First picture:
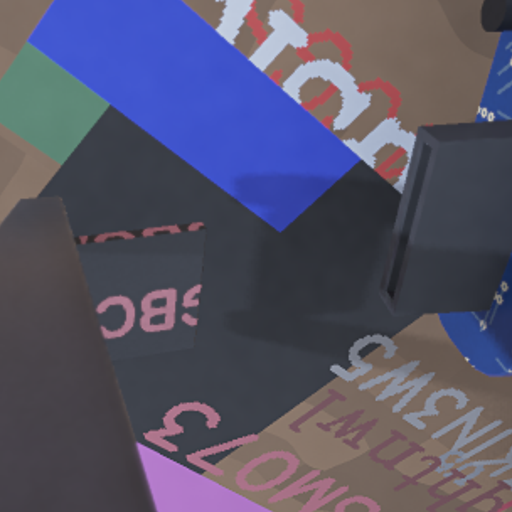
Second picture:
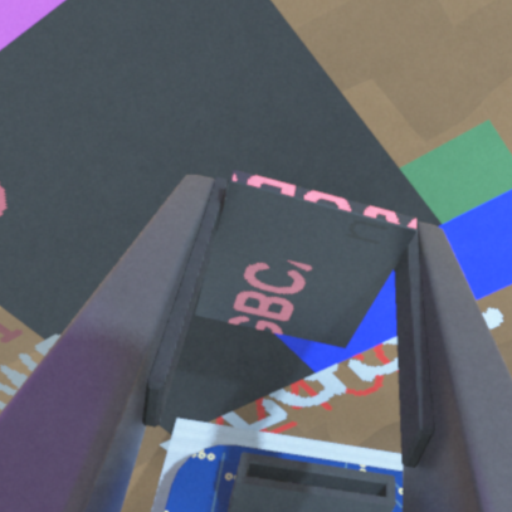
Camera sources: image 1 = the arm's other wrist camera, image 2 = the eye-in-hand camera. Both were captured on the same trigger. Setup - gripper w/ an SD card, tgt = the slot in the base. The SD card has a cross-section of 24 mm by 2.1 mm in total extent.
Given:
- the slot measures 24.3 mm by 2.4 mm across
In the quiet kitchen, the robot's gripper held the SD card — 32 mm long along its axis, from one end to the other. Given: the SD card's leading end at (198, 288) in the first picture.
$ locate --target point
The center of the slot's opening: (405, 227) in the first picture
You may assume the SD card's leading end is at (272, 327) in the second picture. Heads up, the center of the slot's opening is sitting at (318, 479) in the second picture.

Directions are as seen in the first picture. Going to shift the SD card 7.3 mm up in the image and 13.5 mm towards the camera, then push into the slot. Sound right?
No. Swing the SD card's rear end 4.0° up in the image and 12.4° away from the camera, pivoting on its leading end. Then make that move, and slide it straight in.
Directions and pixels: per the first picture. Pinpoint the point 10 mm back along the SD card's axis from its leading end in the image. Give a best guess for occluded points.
(139, 296)
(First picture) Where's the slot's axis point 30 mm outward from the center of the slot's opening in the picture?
(188, 240)
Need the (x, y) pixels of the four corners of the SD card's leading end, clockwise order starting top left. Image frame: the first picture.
(202, 222), (207, 228), (194, 347), (190, 339)
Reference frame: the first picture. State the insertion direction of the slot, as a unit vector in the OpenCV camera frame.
[1.00, -0.06, -0.04]
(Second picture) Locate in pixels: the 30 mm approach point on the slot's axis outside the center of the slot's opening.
(361, 365)
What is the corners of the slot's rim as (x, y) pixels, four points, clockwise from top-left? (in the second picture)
(249, 462), (386, 482), (386, 495), (247, 474)
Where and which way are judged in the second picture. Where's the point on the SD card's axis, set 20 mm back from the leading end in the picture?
(303, 254)
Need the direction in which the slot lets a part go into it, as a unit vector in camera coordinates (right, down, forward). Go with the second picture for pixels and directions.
[-0.25, 0.80, 0.54]
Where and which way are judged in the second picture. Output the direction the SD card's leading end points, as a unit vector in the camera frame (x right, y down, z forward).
[-0.31, 0.65, 0.69]
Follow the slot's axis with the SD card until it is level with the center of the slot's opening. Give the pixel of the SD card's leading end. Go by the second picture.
(245, 432)
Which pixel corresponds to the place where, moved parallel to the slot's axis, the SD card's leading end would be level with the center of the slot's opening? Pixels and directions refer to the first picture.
(368, 278)
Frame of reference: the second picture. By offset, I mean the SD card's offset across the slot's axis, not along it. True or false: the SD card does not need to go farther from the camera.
True
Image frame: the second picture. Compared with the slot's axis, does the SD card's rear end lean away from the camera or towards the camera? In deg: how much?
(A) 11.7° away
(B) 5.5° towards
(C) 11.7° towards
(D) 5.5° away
C
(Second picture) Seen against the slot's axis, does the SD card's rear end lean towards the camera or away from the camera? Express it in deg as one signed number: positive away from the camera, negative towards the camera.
-11.7
